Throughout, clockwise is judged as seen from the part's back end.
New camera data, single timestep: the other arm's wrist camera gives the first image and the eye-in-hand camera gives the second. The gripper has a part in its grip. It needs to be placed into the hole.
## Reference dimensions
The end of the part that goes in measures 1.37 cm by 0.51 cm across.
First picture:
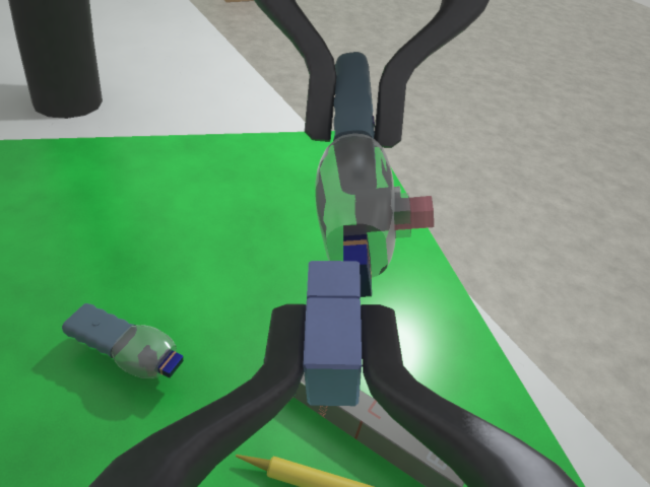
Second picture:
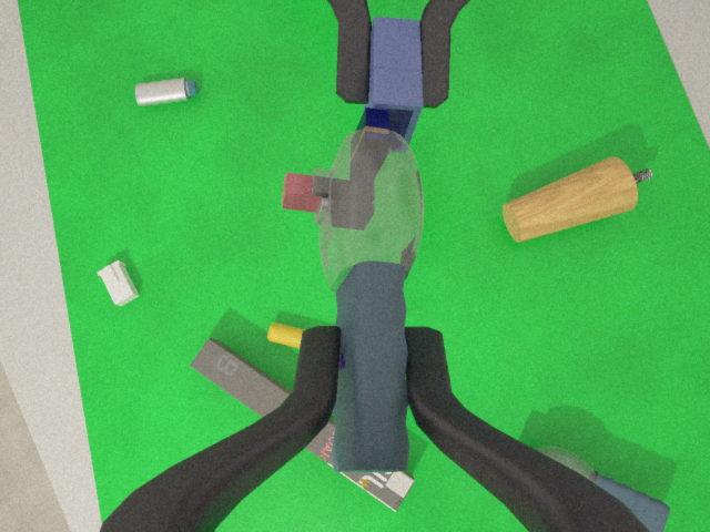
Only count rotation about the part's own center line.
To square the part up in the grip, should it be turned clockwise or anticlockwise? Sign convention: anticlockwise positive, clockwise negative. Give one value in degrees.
15
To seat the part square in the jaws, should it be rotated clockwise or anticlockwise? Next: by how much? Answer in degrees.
15 deg anticlockwise
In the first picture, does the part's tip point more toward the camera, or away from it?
toward
